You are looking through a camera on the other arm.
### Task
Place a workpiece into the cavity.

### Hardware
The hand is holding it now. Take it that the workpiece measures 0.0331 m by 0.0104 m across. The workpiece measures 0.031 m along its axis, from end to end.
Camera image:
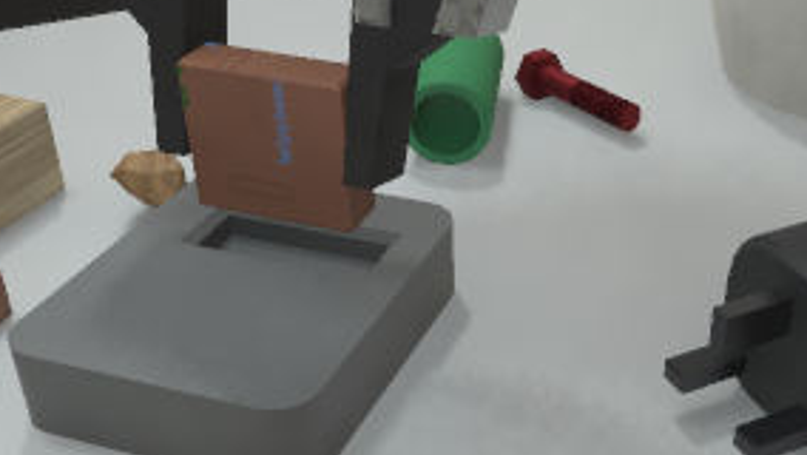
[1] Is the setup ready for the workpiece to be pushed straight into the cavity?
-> Yes. It's lined up and straight, so guide it straight in.
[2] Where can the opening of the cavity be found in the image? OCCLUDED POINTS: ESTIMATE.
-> (291, 237)
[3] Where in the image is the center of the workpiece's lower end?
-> (287, 209)
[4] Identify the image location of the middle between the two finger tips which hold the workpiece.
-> (281, 163)
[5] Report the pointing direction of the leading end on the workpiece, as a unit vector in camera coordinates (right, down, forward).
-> [-0.03, 0.83, 0.56]
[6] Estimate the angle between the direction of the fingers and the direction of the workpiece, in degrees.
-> 15°
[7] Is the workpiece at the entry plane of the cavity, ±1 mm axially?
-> no
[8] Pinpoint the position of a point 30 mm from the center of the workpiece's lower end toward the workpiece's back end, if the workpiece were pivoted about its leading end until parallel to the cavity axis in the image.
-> (271, 66)
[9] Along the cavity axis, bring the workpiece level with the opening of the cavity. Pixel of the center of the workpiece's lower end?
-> (291, 237)
